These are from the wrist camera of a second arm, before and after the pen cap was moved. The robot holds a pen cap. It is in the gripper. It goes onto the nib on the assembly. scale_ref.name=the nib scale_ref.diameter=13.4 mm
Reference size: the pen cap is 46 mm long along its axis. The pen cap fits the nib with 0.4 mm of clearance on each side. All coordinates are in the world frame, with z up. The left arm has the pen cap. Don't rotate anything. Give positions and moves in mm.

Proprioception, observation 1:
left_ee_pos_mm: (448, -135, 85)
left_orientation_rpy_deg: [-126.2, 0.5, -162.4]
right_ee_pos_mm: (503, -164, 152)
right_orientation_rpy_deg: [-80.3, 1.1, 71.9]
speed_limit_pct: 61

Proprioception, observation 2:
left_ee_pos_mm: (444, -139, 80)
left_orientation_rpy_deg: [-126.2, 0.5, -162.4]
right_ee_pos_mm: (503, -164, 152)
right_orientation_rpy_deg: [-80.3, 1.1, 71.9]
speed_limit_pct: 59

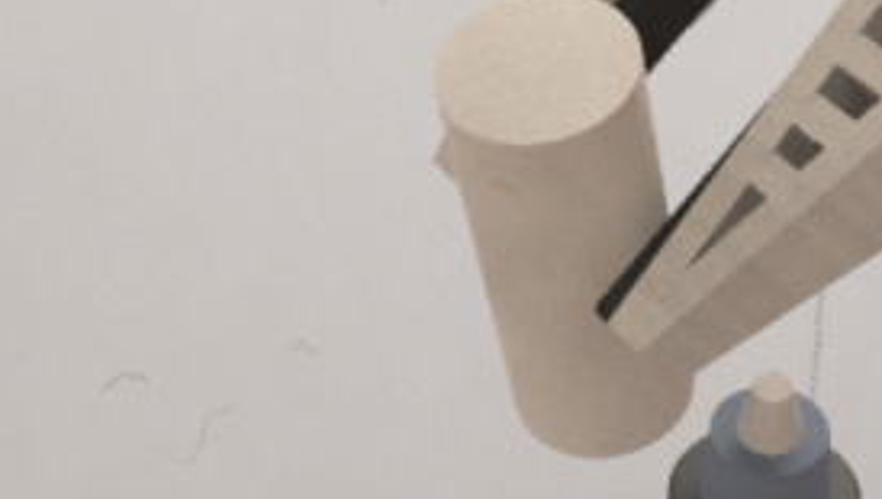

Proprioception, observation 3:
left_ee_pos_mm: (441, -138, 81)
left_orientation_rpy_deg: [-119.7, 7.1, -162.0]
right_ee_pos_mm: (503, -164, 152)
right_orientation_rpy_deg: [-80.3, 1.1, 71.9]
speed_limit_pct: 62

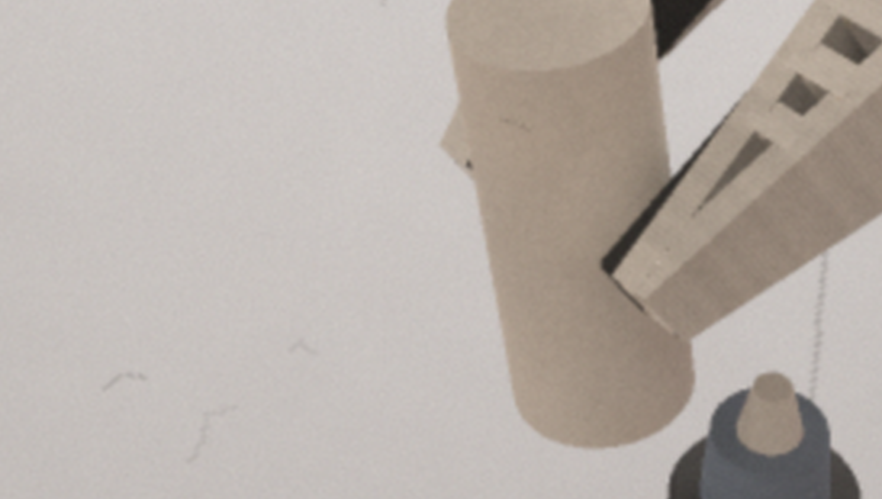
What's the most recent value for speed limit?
62%

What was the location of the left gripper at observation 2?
(444, -139, 80)

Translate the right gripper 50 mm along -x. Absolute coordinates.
(453, -164, 152)
